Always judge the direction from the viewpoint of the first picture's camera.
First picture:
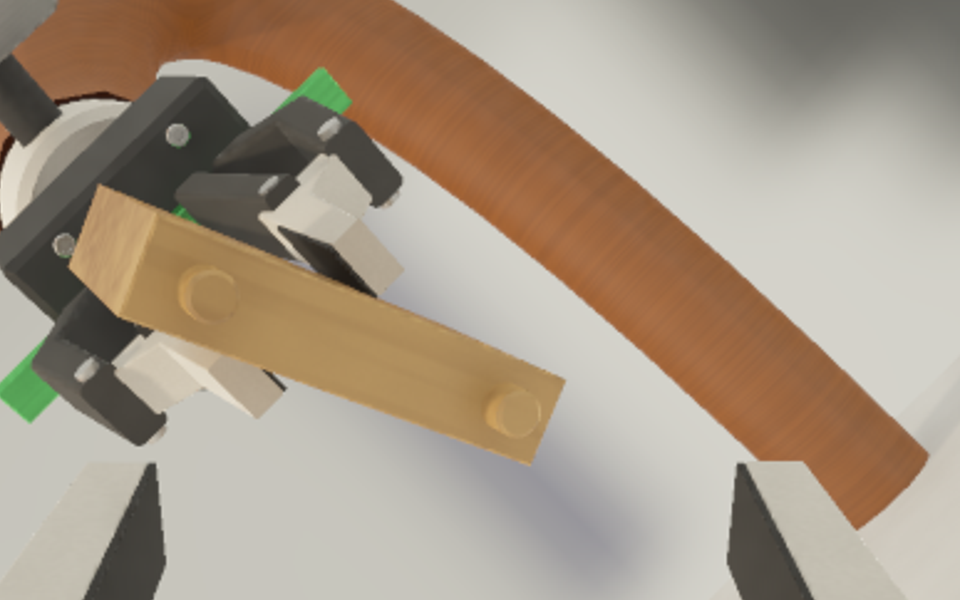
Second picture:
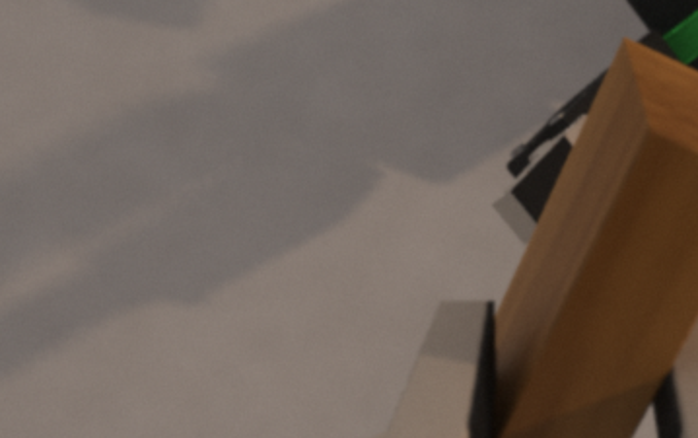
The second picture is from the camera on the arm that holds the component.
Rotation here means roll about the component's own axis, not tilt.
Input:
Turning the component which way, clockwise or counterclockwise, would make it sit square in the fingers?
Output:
Clockwise
